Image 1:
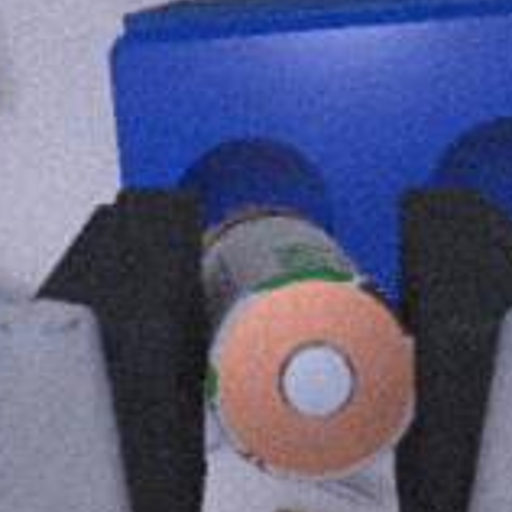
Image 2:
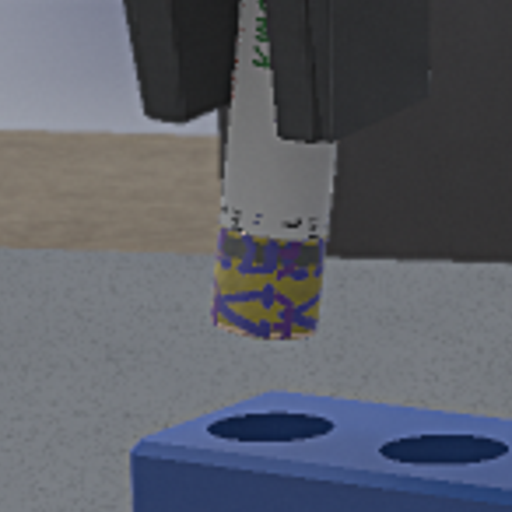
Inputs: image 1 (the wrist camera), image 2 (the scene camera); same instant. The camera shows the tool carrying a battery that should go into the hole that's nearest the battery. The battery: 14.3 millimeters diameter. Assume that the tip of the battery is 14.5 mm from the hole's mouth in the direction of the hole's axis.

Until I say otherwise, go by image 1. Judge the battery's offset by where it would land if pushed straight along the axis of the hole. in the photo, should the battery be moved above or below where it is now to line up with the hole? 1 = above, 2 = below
1

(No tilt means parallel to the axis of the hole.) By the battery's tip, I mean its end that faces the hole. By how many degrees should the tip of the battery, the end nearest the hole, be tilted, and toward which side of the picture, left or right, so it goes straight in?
7° to the right

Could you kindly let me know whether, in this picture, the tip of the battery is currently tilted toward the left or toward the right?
The tip is tilted toward the left.

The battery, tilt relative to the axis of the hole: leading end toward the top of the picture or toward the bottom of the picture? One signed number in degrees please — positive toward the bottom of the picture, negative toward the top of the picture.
4

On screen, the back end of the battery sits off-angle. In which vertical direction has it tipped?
Up
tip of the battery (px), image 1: [264, 277]
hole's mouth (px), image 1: [252, 218]
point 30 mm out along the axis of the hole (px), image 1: [233, 274]
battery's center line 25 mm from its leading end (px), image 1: [285, 318]
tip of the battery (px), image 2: [263, 328]
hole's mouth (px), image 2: [270, 427]
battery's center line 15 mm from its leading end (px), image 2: [274, 217]
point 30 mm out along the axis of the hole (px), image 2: [263, 207]
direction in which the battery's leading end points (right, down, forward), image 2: [-0.13, 0.94, 0.30]
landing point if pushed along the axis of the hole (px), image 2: [266, 434]
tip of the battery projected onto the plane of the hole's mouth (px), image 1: [270, 250]

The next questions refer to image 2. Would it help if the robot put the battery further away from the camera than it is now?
Yes
